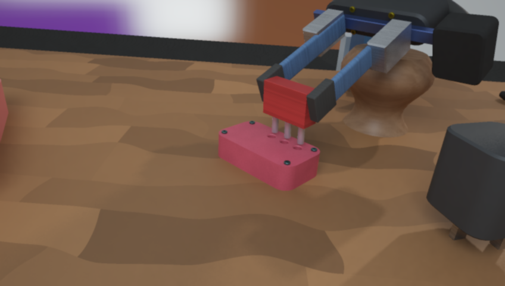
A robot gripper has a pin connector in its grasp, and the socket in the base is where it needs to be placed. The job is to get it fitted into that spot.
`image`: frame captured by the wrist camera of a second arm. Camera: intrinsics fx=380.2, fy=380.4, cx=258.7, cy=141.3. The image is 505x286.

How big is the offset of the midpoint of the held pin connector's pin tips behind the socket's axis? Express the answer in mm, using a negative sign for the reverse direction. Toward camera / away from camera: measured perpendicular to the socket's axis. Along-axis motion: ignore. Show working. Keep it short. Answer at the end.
Lower end at (287, 137), socket at (284, 141)
Gap along the axis ≈ 1.6 mm
Pushed straight in, it lands at (287, 139)
Its miss has a component of 2.8 px away from the viewer
Scale that way ≈ 0.59 px/mm
Offset = 2.8 / 0.59 = 4.7 mm
So: 4.7
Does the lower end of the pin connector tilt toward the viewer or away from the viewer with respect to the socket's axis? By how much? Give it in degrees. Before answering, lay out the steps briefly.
Lower end at (287, 137)
30 mm back along its center line: (290, 97)
If it were straight, that would be at (291, 97)
The difference has a component of 0.6 px toward the viewer
At about 0.47 px/mm, that's 0.6 / 0.47 = 1.3 mm
Its top leans asin(1.3 / 30) = 2° that way, so its lower end points away from the viewer
So: away, 2°
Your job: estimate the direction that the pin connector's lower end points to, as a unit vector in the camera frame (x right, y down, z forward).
[-0.03, 0.88, 0.47]
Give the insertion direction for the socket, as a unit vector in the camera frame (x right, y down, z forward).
[-0.07, 0.90, 0.43]
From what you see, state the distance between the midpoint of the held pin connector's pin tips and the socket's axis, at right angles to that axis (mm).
4.9 mm
